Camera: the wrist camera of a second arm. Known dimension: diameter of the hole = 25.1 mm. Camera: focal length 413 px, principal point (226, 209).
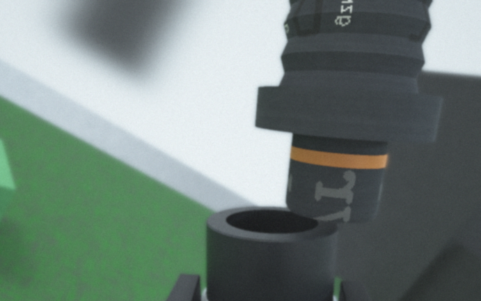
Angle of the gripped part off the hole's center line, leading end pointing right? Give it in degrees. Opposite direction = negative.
-3.4
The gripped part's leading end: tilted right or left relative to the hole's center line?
Left
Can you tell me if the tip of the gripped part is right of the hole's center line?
Yes
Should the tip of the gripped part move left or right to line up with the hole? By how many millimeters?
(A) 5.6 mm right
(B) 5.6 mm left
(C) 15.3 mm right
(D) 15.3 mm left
D
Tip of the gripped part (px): (329, 210)
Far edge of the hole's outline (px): (274, 209)
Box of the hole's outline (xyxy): [225, 209, 318, 233]
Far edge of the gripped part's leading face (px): (327, 201)
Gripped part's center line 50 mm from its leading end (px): (356, 8)
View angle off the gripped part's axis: 76.8°
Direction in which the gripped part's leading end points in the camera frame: [-0.07, 0.97, 0.25]
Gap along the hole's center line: 3.0 mm
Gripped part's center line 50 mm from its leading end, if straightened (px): (343, 9)
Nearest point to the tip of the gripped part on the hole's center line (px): (271, 209)
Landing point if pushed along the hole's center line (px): (328, 221)
